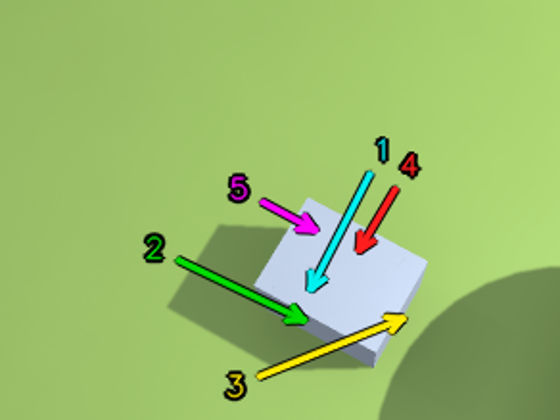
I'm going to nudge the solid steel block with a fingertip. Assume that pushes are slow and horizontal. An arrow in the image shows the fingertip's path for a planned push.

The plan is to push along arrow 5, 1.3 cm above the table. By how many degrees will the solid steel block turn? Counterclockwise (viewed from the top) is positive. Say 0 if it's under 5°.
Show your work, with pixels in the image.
The push goes from (262, 202) to (314, 229).
In the image, it goes mostly right.
The center of mass is at (342, 286).
The push's line passes above the center of mass.
Pushing right, above the center of mass, turns it clockwise.
Answer: -11
